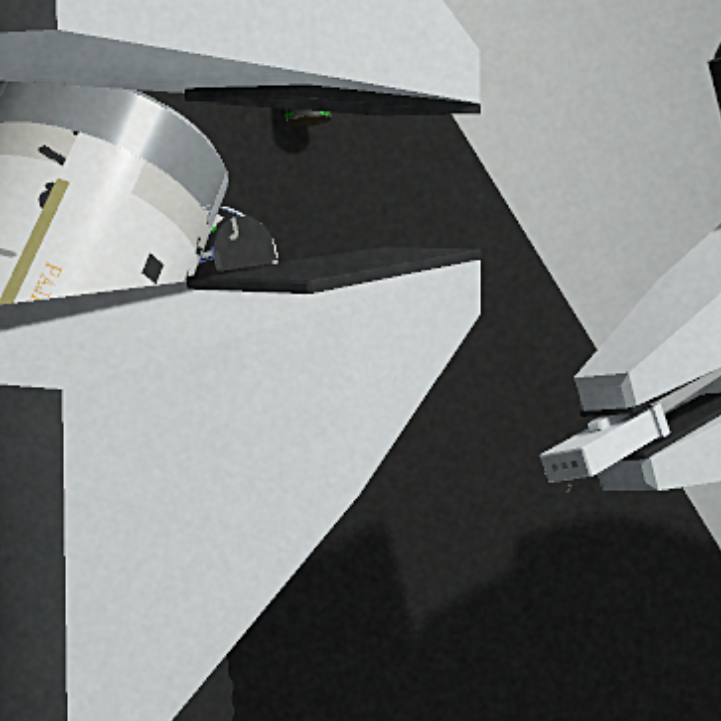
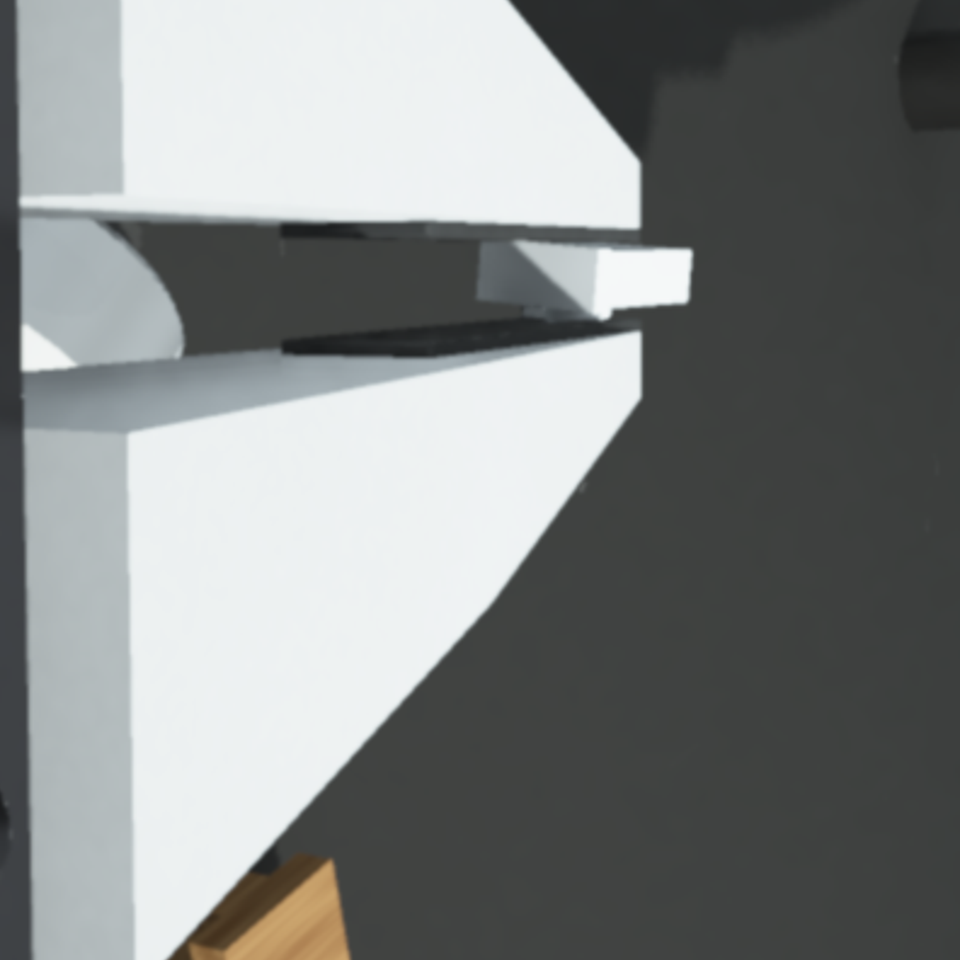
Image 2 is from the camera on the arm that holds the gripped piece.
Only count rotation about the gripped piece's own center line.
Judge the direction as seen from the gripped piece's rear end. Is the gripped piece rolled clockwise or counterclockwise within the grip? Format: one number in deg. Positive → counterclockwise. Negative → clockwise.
-5.6
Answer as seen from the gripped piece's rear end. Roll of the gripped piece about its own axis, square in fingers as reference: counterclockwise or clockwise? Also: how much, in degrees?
Clockwise, 5.6°
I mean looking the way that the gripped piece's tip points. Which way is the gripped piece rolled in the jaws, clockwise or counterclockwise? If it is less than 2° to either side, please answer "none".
Clockwise
